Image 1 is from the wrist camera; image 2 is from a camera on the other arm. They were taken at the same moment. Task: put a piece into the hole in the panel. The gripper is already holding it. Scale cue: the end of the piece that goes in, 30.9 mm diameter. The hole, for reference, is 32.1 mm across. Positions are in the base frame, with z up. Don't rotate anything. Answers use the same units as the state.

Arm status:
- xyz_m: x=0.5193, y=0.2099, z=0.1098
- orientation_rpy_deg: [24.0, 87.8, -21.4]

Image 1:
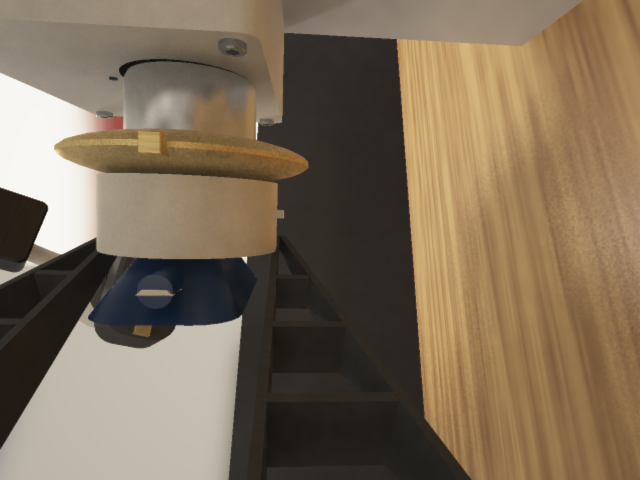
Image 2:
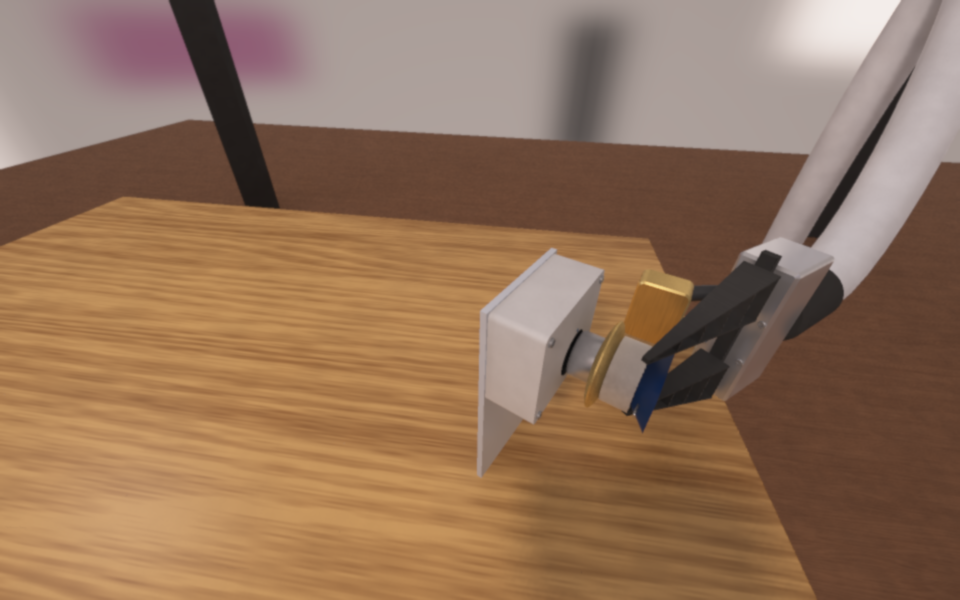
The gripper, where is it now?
x=0.5193, y=0.2099, z=0.1098
